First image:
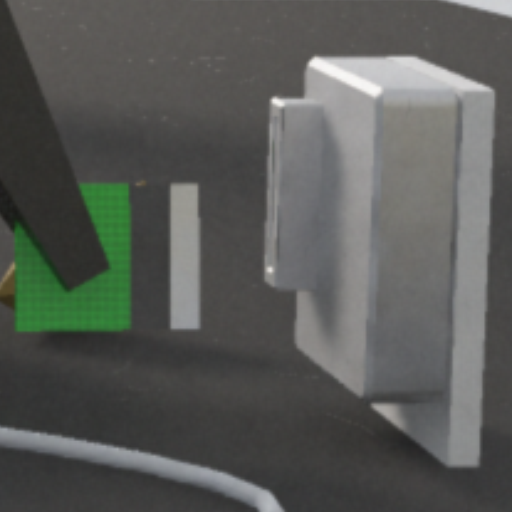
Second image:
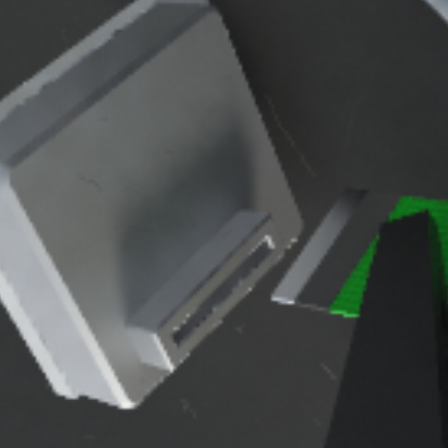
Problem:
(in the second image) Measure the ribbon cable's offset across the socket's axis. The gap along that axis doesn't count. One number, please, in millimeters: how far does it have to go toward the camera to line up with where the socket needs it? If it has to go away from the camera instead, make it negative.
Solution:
+3 mm

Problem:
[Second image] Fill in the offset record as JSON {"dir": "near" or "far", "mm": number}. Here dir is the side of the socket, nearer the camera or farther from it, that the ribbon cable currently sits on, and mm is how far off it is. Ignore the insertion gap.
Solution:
{"dir": "far", "mm": 3}

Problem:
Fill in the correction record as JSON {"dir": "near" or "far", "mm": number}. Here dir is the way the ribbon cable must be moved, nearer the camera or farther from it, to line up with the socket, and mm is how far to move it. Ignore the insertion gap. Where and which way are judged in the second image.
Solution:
{"dir": "near", "mm": 3}

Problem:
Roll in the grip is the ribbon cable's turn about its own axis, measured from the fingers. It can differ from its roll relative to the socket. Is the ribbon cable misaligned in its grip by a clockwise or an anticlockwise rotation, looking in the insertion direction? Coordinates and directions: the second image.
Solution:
Clockwise

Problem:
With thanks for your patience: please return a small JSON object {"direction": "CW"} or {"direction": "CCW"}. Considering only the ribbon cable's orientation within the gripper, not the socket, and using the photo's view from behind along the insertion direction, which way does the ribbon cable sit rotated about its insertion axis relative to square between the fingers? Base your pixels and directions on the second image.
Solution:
{"direction": "CW"}

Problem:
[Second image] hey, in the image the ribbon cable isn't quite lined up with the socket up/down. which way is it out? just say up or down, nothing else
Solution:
up

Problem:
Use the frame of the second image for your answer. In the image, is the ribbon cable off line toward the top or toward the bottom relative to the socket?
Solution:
Toward the top

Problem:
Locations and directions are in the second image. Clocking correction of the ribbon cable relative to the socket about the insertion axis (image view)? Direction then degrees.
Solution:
CW 10 deg

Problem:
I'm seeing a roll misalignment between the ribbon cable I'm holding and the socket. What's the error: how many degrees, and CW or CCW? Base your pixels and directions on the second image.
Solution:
10° CCW
